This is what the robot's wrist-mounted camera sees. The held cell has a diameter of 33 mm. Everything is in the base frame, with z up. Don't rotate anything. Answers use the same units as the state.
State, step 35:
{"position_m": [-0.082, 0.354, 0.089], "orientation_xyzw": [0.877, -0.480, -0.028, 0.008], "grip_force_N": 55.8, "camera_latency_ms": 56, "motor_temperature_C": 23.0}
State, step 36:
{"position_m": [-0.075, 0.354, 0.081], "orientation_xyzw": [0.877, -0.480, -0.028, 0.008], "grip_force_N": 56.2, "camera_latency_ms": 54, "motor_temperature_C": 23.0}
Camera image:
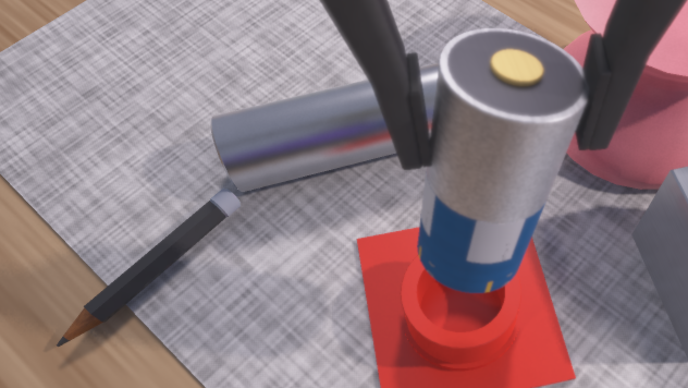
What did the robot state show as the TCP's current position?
[-0.075, 0.354, 0.081]

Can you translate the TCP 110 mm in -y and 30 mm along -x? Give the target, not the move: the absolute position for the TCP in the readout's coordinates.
[-0.105, 0.244, 0.081]

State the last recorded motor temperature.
23.0 C
